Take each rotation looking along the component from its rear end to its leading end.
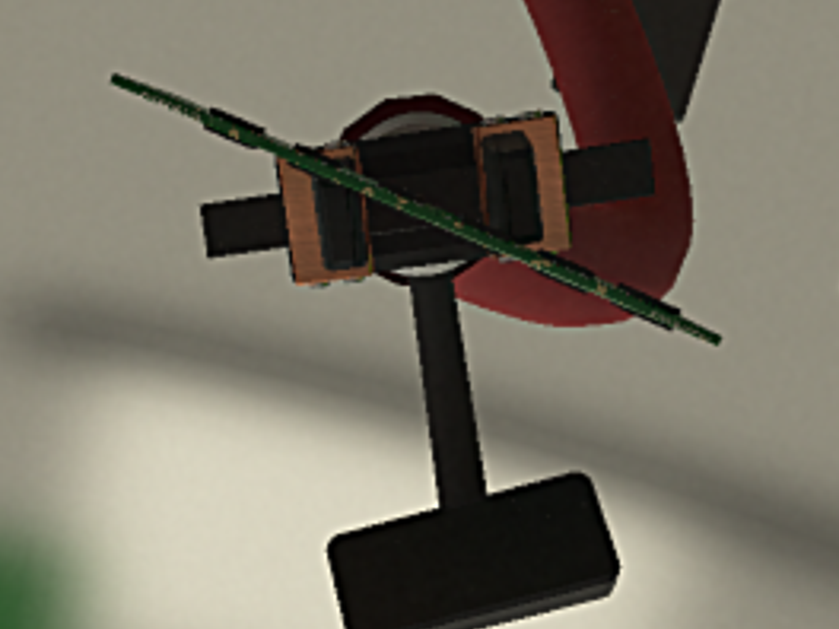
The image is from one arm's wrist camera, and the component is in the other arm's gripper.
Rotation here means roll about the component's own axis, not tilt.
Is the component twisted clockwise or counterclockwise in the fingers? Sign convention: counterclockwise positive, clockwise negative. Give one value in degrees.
32
